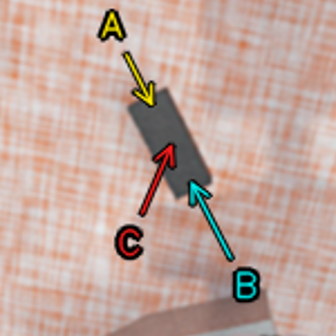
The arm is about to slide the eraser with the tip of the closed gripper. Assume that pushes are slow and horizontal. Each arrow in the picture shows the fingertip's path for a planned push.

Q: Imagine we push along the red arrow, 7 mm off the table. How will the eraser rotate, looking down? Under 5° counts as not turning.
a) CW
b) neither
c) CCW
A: c
